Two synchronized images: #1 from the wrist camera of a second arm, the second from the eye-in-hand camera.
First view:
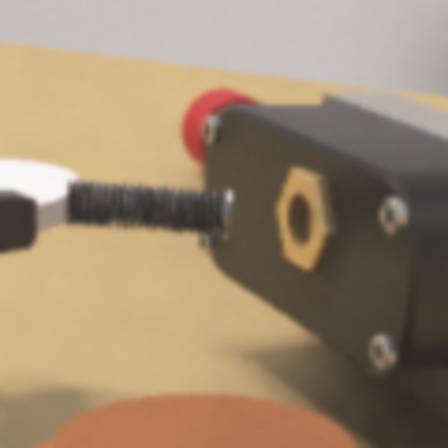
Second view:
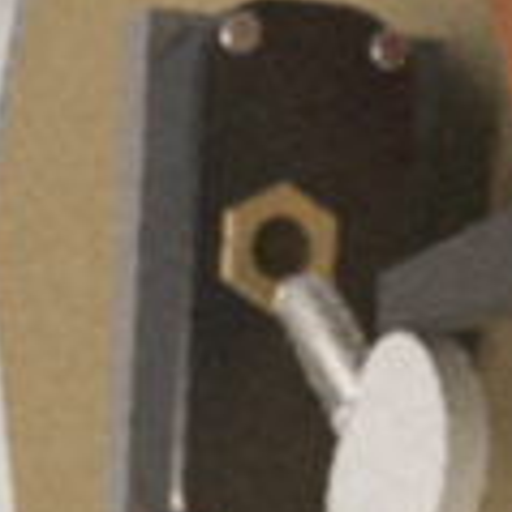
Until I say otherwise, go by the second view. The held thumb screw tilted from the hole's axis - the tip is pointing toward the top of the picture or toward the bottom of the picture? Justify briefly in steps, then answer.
Tip at [305, 297]
30 mm back along its center line: [380, 440]
If it were straight, that would be at [405, 316]
The difference has a component of 128.9 px toward the bottom of the picture
At about 9.08 px/mm, that's 128.9 / 9.08 = 14.2 mm
Its rear end leans asin(14.2 / 30) = 28° that way, so its tip points toward the top of the picture
So: up
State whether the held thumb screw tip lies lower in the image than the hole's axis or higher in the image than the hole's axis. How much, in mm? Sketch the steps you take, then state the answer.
Tip at [305, 297], hole at [282, 248]
Gap along the axis ≈ 9.5 mm
Pushed straight in, it lands at [279, 293]
Its miss has a component of 44.6 px toward the bottom of the picture
Scale that way ≈ 7.55 px/mm
Offset = 44.6 / 7.55 = 5.9 mm
So: 5.9 mm lower
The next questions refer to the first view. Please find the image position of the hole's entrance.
[299, 220]
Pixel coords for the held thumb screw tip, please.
[230, 214]
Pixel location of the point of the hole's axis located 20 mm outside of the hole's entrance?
[183, 226]
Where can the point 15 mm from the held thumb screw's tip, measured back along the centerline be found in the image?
[136, 207]
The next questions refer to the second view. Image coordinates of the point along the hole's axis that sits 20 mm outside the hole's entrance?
[340, 254]
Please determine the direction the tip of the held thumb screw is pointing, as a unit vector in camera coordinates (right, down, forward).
[-0.25, -0.63, 0.74]
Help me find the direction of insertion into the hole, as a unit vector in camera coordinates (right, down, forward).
[-0.32, -0.18, 0.93]
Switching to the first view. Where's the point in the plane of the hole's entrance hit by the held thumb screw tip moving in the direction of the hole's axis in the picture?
[283, 211]
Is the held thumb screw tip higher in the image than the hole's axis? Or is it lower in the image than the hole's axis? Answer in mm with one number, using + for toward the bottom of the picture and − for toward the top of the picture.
-1.6
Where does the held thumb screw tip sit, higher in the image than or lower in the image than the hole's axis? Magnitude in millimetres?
1.6 mm higher
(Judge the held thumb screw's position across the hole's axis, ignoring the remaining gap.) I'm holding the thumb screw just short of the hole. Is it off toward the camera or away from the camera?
It's off away from the camera.
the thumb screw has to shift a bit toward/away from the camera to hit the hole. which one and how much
toward, 5.7 mm
